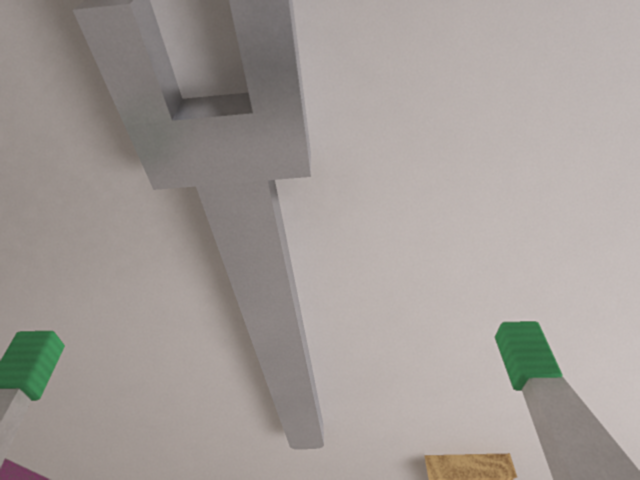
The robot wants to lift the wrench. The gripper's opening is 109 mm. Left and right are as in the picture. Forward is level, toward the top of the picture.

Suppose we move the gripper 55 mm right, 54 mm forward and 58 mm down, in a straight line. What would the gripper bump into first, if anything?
The wrench

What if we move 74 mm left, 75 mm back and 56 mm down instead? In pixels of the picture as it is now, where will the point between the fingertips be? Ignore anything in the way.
[135, 323]

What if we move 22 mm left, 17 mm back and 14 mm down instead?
[212, 327]

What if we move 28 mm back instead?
[285, 387]

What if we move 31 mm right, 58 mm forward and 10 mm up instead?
[469, 156]

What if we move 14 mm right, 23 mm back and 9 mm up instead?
[332, 406]

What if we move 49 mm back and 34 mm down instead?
[292, 331]

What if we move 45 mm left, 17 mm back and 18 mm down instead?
[139, 316]

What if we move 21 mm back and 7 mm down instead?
[286, 353]
